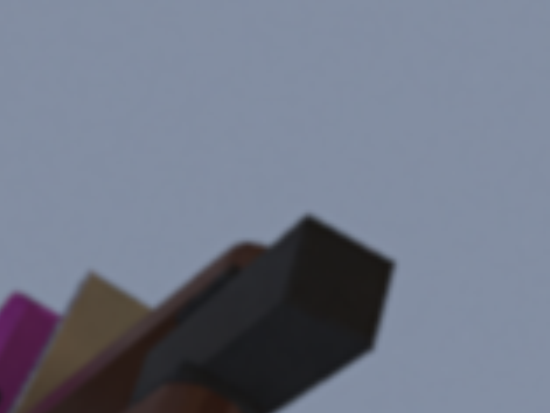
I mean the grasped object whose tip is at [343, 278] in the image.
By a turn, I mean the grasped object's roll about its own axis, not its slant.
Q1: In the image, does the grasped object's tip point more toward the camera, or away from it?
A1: toward
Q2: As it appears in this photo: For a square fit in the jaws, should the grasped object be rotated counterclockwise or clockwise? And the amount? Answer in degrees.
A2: 6 degrees clockwise
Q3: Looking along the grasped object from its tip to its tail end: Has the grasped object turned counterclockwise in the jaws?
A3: yes
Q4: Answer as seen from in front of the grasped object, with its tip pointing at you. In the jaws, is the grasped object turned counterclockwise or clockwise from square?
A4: counterclockwise
